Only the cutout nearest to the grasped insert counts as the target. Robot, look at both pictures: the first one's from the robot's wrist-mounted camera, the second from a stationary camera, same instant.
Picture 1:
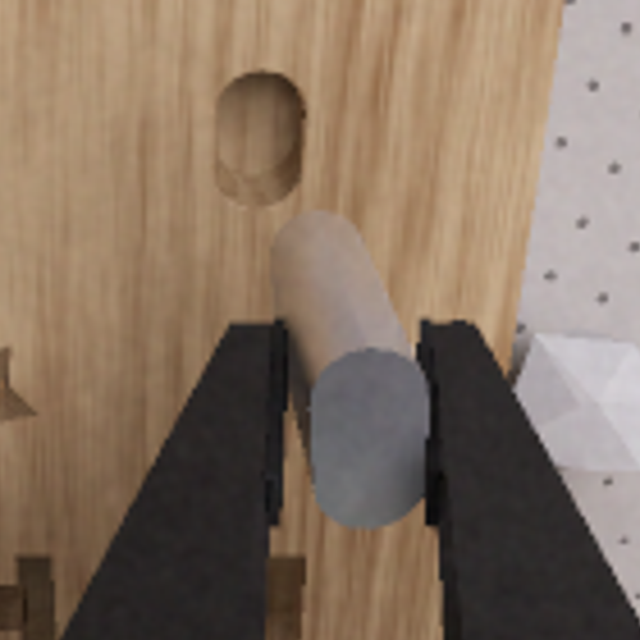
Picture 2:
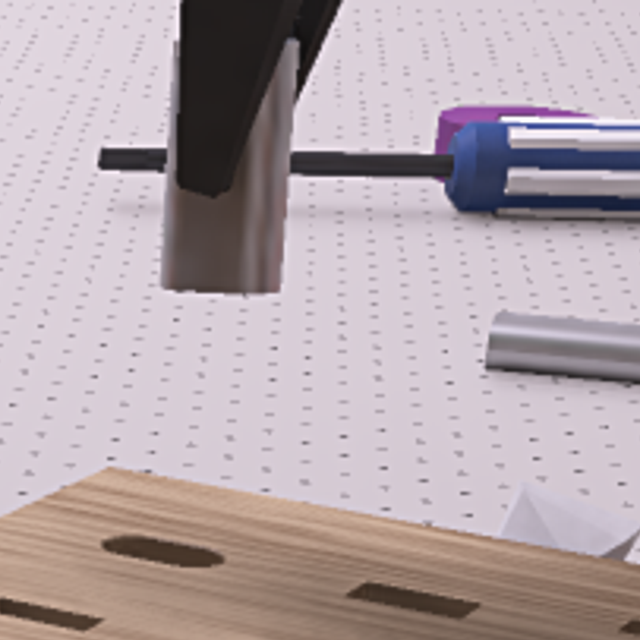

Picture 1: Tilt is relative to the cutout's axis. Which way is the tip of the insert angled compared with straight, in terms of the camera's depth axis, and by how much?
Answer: Away from the camera, 3°

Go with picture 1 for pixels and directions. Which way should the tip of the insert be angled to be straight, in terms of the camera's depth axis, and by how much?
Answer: Toward the camera, 3°

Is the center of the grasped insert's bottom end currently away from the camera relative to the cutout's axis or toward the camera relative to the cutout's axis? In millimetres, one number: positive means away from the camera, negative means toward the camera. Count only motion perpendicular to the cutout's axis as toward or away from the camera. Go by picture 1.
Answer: 2.7

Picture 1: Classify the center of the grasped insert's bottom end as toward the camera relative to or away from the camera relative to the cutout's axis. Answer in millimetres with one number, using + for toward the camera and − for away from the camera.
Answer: -2.7

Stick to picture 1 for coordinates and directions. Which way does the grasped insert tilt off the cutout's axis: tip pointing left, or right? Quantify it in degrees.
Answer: left, 3°

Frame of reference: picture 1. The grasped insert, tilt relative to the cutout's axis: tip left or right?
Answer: left

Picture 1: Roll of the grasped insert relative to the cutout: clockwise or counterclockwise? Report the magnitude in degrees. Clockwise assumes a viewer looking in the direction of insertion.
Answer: counterclockwise, 6°

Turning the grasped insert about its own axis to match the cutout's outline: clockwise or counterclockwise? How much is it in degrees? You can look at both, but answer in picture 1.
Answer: clockwise, 6°

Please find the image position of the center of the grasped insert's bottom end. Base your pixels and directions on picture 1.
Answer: [318, 288]

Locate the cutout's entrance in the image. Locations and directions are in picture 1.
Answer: [259, 141]

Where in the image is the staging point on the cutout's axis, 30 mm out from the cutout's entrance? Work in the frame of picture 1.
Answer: [276, 253]

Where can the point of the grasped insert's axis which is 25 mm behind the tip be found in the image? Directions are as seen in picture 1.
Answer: [360, 414]

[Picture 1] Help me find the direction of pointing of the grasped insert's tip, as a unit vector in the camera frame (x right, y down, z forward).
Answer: [-0.17, -0.44, 0.88]

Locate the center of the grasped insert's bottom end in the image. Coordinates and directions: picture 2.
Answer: [219, 288]

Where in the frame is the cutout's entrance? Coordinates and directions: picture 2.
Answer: [164, 550]

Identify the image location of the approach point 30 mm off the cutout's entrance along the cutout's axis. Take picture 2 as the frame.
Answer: [189, 318]

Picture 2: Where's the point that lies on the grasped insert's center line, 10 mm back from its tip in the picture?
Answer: [225, 205]

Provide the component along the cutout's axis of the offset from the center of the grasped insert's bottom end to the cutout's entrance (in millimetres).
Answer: 33.4 mm

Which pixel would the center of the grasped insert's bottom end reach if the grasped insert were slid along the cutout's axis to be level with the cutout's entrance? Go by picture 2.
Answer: [189, 547]

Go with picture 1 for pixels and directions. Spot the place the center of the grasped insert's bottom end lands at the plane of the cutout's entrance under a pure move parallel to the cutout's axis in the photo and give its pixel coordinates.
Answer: [290, 158]

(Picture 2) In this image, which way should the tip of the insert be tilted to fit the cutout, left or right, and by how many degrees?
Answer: Left, 3 degrees

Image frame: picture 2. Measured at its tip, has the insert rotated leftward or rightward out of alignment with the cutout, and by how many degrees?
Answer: Rightward, 3°

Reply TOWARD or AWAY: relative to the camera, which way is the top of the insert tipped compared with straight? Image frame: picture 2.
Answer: AWAY

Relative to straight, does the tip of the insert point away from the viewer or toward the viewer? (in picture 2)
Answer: toward
